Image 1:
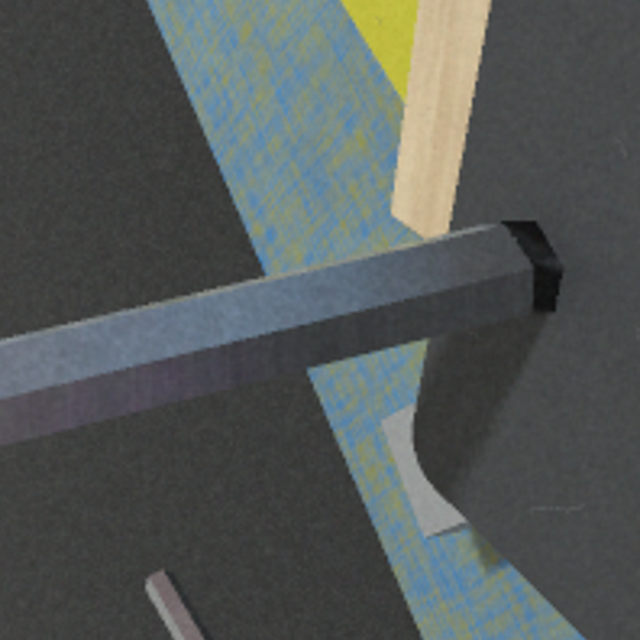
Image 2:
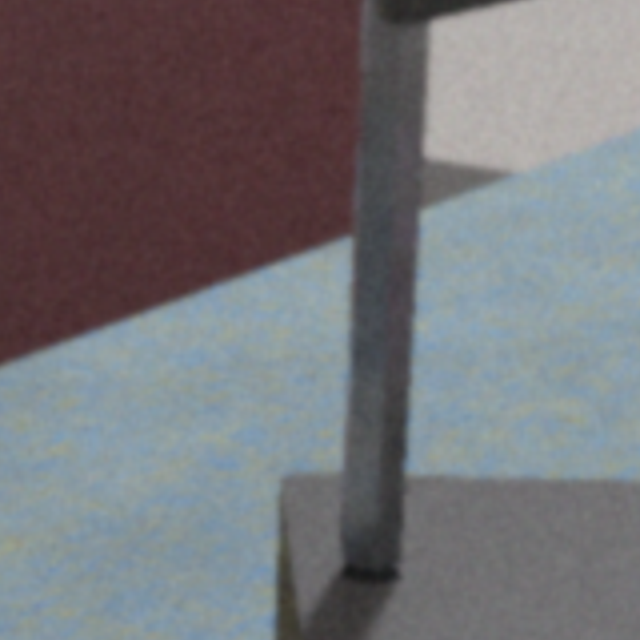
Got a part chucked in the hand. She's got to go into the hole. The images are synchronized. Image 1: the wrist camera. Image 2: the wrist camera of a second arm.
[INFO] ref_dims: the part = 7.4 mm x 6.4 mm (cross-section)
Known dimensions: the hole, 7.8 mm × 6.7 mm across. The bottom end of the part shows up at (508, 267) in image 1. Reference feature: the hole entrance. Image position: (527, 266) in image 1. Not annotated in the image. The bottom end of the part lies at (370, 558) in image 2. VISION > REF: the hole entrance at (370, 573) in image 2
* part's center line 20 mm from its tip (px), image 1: (270, 325)
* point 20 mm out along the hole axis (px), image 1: (294, 295)
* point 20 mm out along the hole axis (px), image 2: (378, 397)
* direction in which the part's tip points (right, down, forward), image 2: [-0.08, 0.86, 0.50]
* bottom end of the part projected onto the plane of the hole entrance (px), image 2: (369, 572)
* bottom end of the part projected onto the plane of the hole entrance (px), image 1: (526, 265)
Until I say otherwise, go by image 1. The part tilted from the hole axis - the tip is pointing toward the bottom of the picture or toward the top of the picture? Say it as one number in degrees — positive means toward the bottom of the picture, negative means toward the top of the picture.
-6
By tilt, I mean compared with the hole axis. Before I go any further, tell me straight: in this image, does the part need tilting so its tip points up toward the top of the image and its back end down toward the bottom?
No
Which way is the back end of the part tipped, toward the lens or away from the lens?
Away from the lens
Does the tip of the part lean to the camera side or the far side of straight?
It leans to the camera side, by 5°.
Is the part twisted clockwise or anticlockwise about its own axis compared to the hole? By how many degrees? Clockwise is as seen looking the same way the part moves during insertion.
3° anticlockwise
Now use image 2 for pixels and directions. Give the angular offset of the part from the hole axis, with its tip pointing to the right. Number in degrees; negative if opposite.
0
